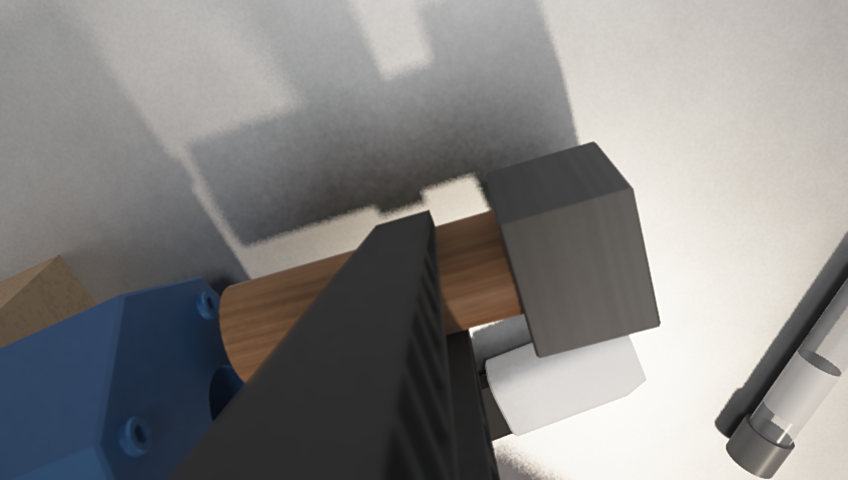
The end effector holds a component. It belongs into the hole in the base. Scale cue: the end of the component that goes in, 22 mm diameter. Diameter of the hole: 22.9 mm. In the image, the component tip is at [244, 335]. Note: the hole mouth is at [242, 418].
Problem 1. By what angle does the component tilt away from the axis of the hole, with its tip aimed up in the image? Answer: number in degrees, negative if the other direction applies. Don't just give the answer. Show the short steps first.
Tip at [244, 335]
50 mm back along its center line: [470, 272]
If it were straight, that would be at [459, 244]
The difference has a component of 29.4 px down in the image
At about 4.92 px/mm, that's 29.4 / 4.92 = 6.0 mm
Its rear end leans asin(6.0 / 50) = 7° that way, so its tip points up in the image
Answer: 7
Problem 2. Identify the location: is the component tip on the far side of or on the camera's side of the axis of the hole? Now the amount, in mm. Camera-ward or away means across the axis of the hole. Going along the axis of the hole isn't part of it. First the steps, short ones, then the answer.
Tip at [244, 335], hole at [242, 418]
Gap along the axis ≈ 4.5 mm
Pushed straight in, it lands at [226, 342]
Its miss has a component of 11.8 px away from the camera
Scale that way ≈ 2.29 px/mm
Offset = 11.8 / 2.29 = 5.2 mm
Answer: 5.2 mm to the far side
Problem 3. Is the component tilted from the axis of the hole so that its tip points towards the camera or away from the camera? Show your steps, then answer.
If it were straight, the component would be seen about 65° from end-on
It's seen about 67° from end-on
Its rear end leans 67 - 65 = 2° away from the camera, so its tip points towards the camera
Answer: towards
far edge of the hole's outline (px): [264, 405]
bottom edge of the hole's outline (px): [262, 471]
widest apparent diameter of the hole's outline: 113 px
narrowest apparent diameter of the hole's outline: 54 px
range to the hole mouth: 15.2 cm
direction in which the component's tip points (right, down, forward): [-0.95, 0.27, 0.12]
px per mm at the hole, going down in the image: 4.9
